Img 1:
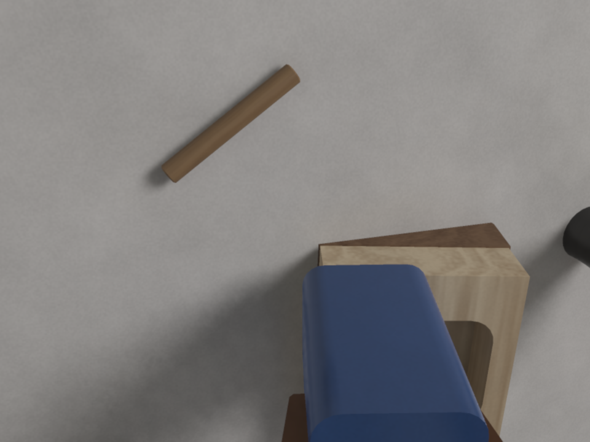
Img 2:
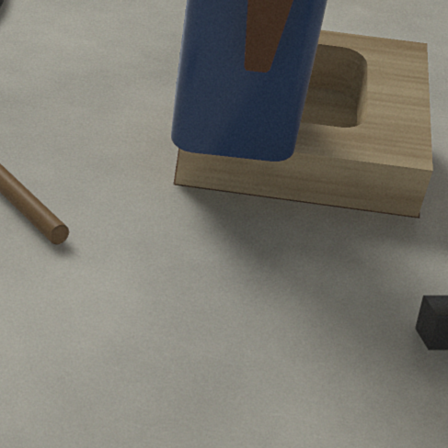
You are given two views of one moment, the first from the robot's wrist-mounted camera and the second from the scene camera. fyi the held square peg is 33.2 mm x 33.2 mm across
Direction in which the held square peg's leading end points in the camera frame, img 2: [-0.04, 0.68, 0.73]
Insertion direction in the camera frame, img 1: [-0.03, -0.40, 0.92]
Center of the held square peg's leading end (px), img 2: (234, 115)
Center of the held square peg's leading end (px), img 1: (363, 318)
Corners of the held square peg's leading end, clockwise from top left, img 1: (302, 265), (428, 263), (419, 368), (302, 369)
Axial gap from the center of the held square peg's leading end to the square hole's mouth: 0.4 mm
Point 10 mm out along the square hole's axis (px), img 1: (433, 396)

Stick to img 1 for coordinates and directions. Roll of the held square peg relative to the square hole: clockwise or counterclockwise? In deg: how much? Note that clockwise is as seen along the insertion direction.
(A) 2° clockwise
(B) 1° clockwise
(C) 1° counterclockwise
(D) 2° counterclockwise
D

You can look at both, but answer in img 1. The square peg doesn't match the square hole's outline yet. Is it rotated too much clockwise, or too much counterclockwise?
It's rotated too much counterclockwise.
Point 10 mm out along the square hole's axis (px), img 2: (310, 53)

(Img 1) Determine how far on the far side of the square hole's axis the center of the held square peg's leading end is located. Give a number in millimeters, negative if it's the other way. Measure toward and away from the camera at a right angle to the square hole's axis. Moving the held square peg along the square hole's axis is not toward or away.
-23.6

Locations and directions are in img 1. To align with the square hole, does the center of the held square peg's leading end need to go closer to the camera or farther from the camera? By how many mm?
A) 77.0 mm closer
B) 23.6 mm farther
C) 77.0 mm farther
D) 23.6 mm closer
B
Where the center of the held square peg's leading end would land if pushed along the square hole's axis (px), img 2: (233, 116)
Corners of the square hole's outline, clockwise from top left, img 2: (244, 34), (367, 50), (367, 130), (236, 113)
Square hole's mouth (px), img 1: (425, 374)
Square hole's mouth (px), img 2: (304, 80)

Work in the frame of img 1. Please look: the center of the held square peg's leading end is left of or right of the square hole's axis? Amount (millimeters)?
Left, 12.4 mm

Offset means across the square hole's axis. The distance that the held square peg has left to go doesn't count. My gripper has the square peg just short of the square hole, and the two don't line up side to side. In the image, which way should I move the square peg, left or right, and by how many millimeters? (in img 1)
Right, 12.4 mm
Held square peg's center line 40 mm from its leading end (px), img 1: (383, 417)
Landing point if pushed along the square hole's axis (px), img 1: (363, 318)

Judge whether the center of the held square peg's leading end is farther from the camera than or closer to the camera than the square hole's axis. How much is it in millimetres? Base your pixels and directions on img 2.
Closer, 20.5 mm

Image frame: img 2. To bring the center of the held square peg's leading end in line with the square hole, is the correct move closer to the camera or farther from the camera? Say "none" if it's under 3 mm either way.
Farther
